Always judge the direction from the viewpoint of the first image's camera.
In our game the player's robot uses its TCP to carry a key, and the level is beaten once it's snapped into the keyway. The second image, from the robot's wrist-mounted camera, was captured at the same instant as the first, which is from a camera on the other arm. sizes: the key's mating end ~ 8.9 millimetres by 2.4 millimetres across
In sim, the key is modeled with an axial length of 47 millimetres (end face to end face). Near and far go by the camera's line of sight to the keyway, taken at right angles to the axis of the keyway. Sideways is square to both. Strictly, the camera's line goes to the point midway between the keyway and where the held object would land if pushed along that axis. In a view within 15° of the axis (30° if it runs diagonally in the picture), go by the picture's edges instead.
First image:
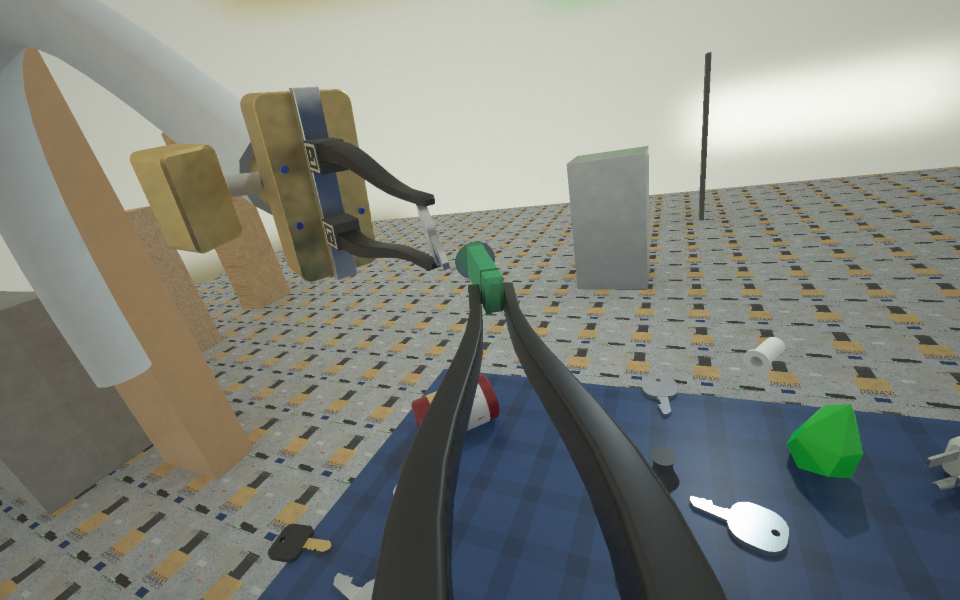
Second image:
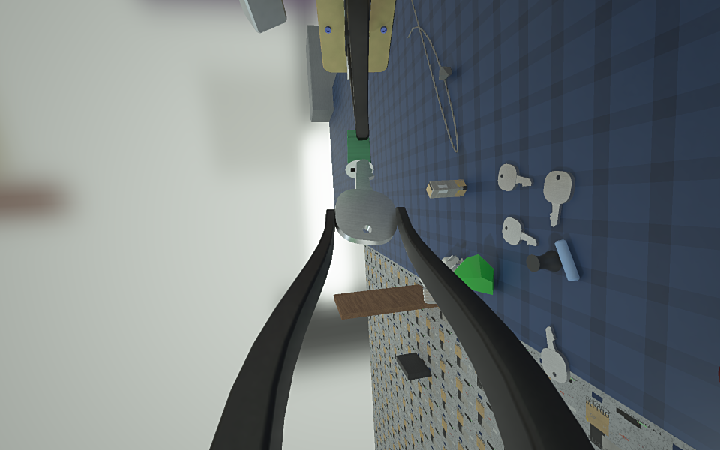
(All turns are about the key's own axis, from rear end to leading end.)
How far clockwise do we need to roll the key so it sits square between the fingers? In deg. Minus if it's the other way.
11
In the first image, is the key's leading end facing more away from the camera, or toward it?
toward
